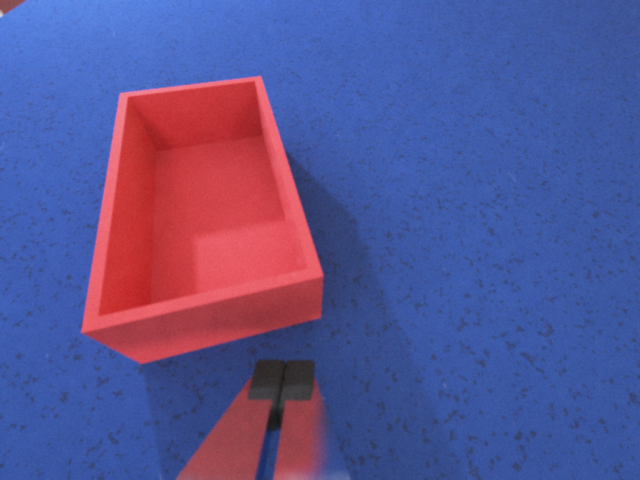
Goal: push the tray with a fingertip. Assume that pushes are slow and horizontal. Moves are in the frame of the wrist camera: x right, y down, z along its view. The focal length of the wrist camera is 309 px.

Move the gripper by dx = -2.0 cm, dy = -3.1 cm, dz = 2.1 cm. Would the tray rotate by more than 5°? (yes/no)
no

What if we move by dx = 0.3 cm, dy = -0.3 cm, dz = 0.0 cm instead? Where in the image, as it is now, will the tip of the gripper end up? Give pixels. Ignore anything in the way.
[293, 359]
